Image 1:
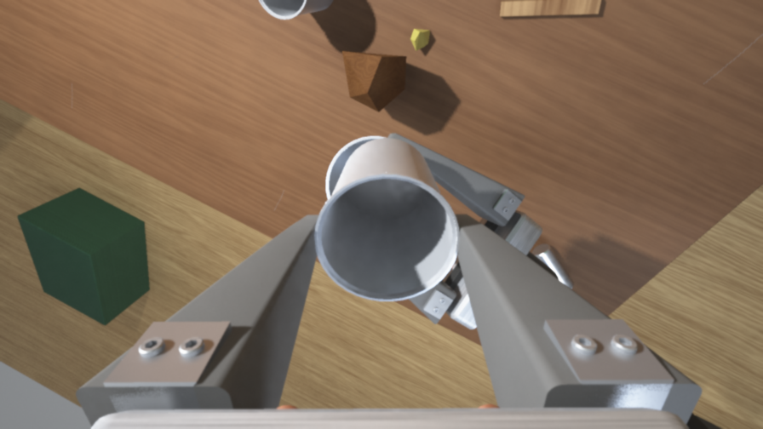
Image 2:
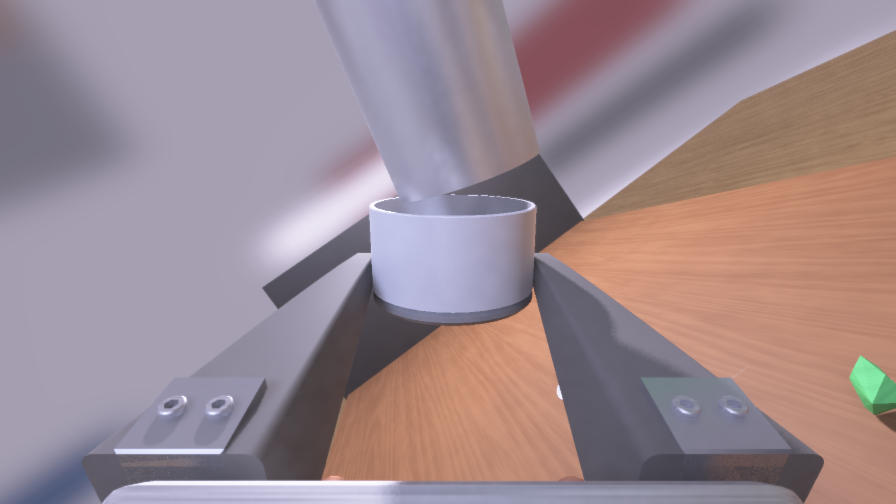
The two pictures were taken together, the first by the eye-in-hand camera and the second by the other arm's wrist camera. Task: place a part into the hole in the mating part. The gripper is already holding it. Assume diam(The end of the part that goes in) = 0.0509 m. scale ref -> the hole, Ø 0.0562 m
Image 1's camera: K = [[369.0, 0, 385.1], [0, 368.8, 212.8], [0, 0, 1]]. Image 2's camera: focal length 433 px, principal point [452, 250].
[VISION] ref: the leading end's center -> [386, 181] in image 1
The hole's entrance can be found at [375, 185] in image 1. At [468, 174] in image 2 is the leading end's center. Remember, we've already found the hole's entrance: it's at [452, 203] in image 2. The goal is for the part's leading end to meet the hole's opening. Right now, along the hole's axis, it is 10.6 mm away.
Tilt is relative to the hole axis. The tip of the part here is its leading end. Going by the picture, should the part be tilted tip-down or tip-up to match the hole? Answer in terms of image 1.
tip-down
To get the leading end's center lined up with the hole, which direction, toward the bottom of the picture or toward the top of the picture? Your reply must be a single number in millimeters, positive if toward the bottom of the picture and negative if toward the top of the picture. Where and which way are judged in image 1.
2.9
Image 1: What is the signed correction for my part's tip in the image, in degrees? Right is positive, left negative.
-8.2°
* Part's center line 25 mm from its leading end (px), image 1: [386, 197]
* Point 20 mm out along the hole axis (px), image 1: [379, 187]
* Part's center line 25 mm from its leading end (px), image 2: [444, 102]
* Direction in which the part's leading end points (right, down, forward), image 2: [0.33, 0.90, 0.28]
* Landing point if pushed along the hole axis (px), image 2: [468, 204]
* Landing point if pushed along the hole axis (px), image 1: [383, 180]
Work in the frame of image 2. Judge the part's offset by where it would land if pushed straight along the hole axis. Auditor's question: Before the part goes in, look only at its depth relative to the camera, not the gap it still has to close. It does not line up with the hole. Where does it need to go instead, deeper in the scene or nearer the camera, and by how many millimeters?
Deeper in the scene, 2.6 mm
